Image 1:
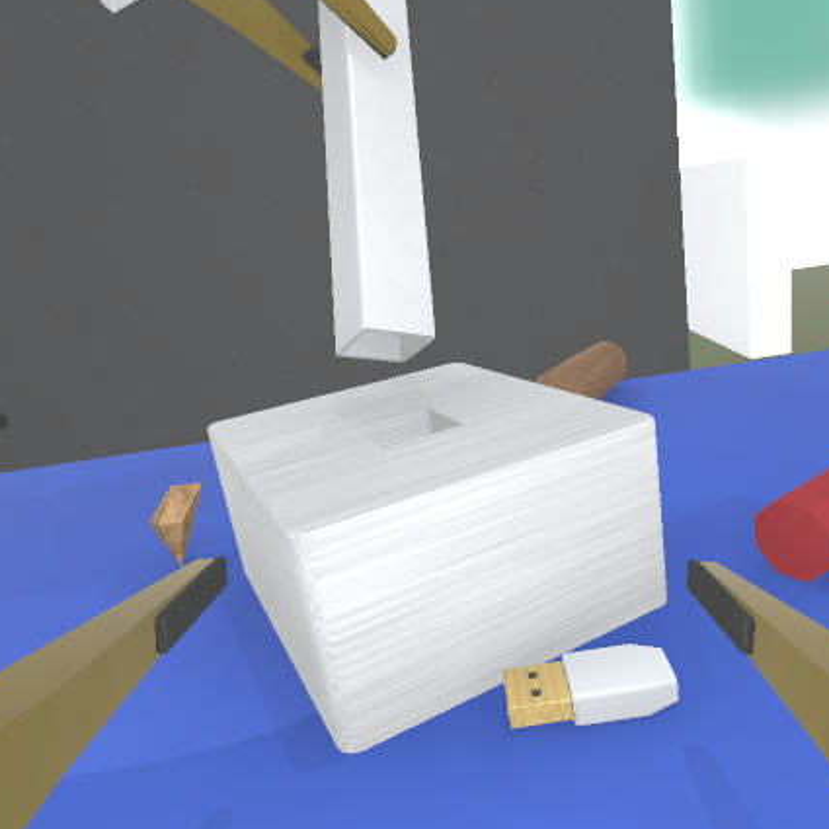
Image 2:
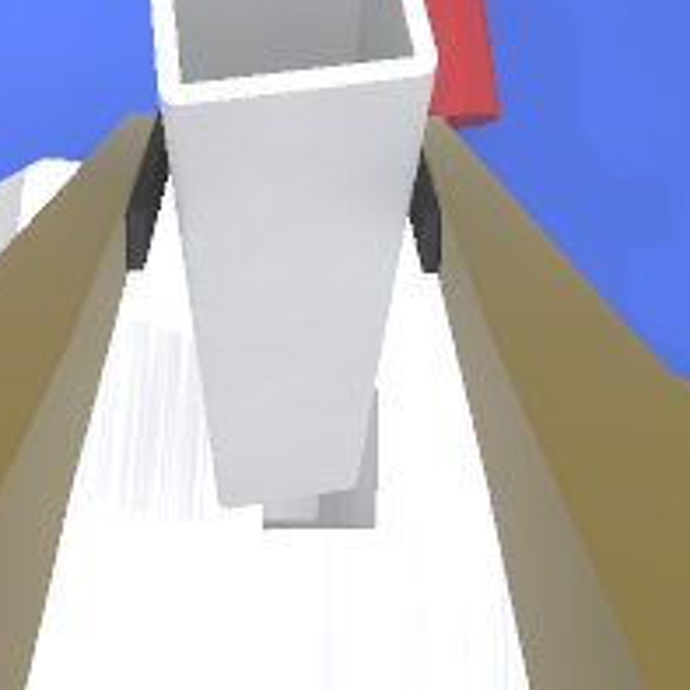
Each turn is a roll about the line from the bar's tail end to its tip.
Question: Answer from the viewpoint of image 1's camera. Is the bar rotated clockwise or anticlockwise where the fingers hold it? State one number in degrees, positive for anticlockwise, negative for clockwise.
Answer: -8
